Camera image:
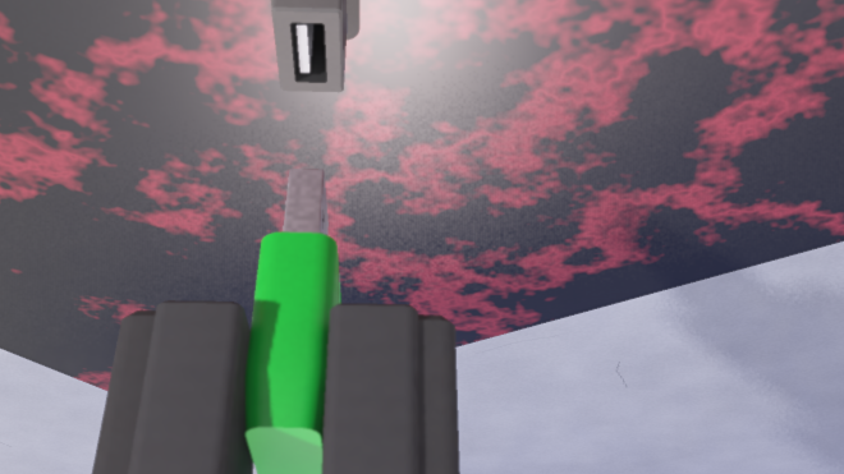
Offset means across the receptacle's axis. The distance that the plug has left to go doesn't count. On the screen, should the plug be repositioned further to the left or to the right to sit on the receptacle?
It should be repositioned further to the left.

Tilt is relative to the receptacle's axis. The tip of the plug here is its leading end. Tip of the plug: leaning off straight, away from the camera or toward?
Away

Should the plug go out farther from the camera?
No
